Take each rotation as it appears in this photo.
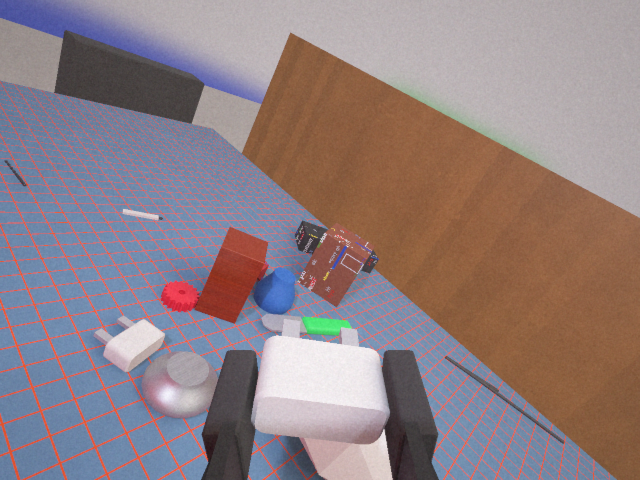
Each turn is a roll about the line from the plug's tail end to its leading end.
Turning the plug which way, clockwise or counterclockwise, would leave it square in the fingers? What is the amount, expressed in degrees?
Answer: counterclockwise, 11 deg

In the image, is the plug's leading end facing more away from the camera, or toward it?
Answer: away

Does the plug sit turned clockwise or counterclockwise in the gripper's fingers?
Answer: clockwise
